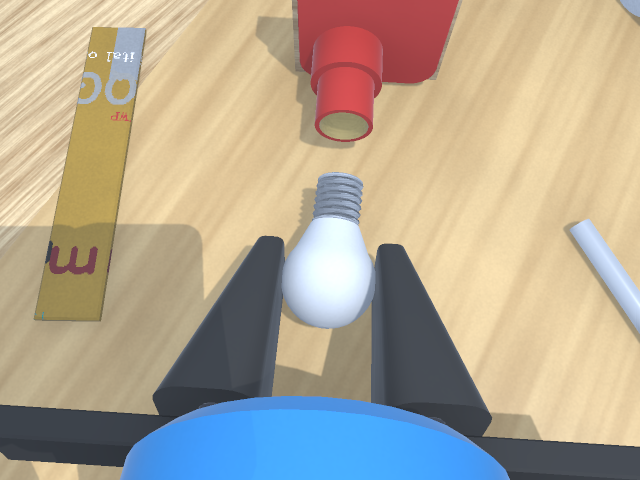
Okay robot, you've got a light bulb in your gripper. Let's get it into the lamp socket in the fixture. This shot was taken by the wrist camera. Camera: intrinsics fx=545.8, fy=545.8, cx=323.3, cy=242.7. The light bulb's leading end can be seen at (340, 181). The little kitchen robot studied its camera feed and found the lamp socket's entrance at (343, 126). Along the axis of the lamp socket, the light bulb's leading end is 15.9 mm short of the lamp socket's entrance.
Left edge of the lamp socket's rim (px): (319, 125)
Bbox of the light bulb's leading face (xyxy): [318, 171, 363, 190]
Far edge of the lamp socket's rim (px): (342, 139)
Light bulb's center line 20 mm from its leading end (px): (331, 257)
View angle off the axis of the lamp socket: 58°
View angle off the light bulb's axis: 67°
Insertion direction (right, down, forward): [0.06, -0.94, 0.35]
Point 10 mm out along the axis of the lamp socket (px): (341, 160)
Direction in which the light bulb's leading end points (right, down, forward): [0.12, -0.95, 0.28]
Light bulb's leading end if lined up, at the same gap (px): (340, 180)
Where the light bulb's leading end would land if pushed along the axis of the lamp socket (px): (343, 126)

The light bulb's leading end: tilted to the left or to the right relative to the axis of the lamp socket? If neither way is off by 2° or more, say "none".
Right

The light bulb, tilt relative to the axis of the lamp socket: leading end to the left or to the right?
Right

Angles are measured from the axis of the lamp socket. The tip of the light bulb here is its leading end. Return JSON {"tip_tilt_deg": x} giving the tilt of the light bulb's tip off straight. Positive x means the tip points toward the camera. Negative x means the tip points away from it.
{"tip_tilt_deg": 4}

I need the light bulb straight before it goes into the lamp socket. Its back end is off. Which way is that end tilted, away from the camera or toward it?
Away from the camera.

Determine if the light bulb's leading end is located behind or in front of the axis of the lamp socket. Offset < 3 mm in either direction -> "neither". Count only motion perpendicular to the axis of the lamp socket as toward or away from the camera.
neither

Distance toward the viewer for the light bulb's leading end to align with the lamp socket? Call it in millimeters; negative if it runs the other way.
+0.1

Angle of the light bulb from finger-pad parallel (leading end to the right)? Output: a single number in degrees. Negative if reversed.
+3
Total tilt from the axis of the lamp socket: 5°
